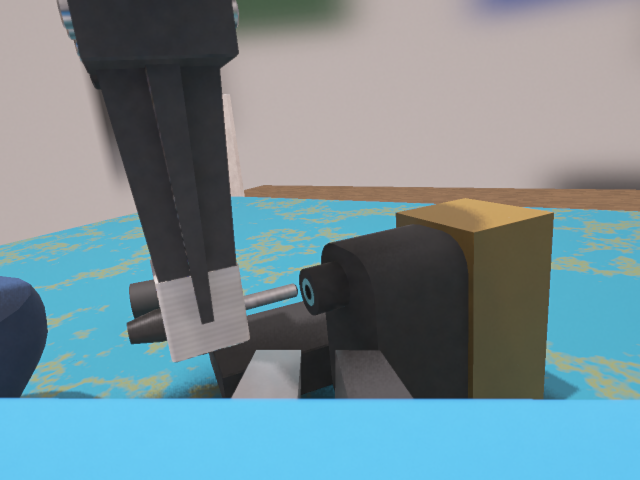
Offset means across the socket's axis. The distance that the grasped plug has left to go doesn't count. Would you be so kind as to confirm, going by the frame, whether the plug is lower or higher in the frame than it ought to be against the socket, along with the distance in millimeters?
Higher, 1.6 mm
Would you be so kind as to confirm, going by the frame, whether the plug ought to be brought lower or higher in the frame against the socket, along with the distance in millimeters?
Lower, 1.6 mm
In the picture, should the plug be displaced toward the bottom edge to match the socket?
Yes
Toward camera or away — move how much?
1.6 mm toward the camera.
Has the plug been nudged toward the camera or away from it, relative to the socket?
Away from it
